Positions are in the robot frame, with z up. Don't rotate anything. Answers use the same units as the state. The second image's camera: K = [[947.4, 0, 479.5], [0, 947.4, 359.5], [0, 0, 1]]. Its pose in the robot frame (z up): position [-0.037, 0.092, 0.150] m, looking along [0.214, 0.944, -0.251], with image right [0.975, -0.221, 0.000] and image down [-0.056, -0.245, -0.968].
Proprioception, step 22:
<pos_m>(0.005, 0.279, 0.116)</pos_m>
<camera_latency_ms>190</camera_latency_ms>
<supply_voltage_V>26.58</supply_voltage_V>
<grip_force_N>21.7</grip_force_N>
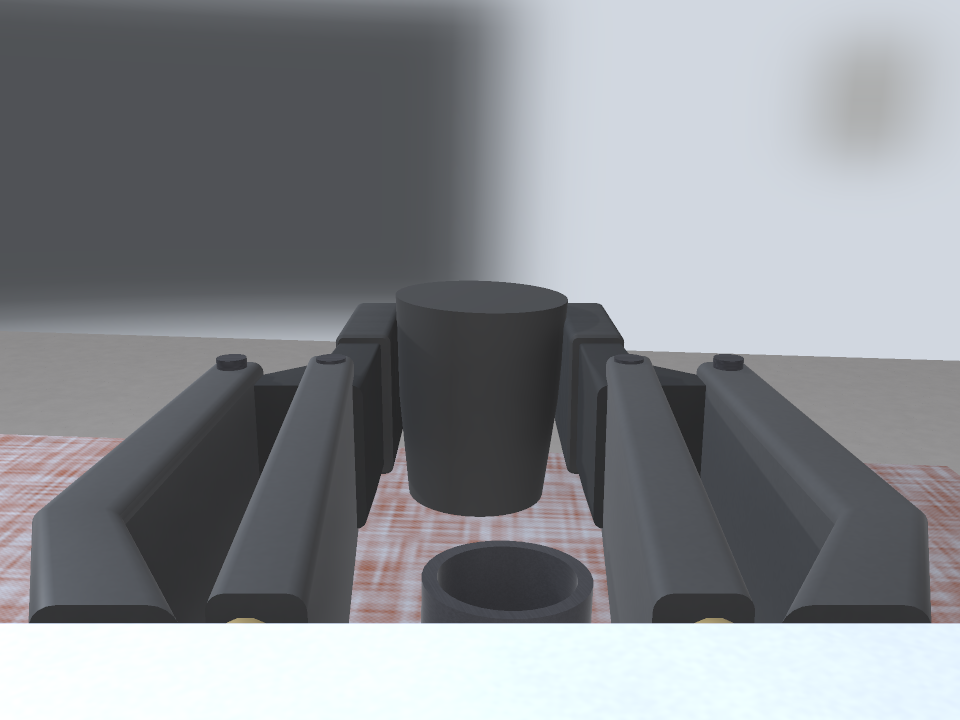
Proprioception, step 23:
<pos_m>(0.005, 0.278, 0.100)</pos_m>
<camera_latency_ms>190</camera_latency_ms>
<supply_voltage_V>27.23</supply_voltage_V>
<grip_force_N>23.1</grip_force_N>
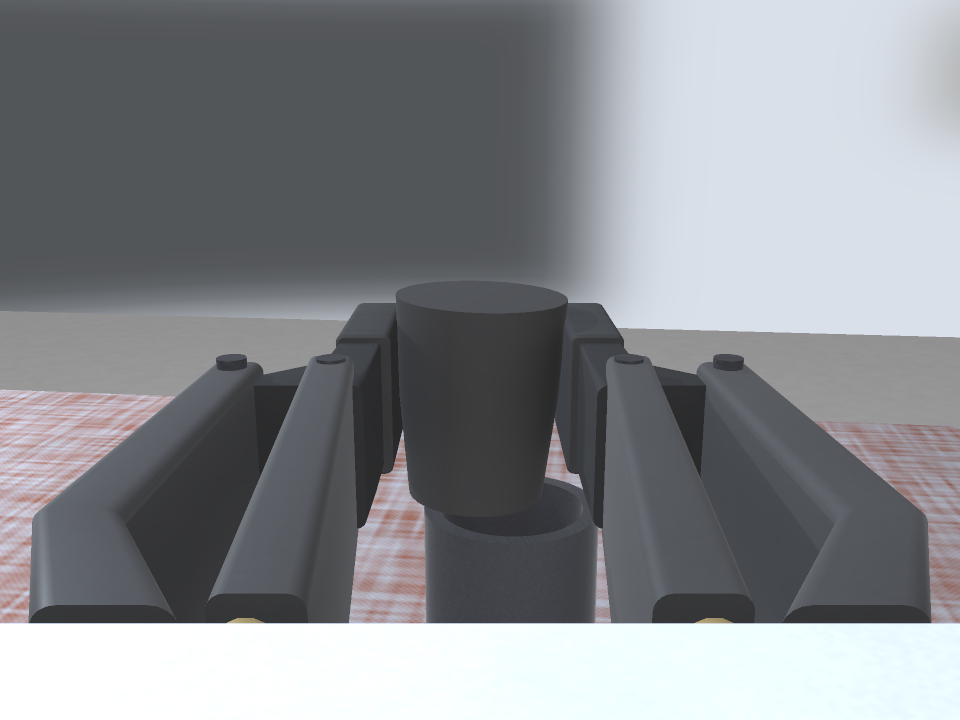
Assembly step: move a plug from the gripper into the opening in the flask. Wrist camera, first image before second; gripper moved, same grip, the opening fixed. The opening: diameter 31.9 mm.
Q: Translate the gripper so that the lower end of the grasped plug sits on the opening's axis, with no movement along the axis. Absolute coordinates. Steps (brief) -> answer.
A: Now at (0.005, 0.278, 0.100)
Move by (0.011, 0.015, 0.000)
x: 0.005 + 0.011 = 0.016
y: 0.278 + 0.015 = 0.293
z: 0.100 + 0.000 = 0.100
Answer: (0.016, 0.293, 0.100)
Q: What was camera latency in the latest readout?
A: 190 ms
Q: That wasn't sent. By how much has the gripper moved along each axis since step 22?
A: (0.000, -0.001, -0.016)
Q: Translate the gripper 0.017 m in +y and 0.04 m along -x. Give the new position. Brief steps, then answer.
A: Now at (0.005, 0.278, 0.100)
Move by (-0.040, 0.017, 0.000)
x: 0.005 - 0.040 = -0.035
y: 0.278 + 0.017 = 0.295
z: 0.100 + 0.000 = 0.100
Answer: (-0.035, 0.295, 0.100)
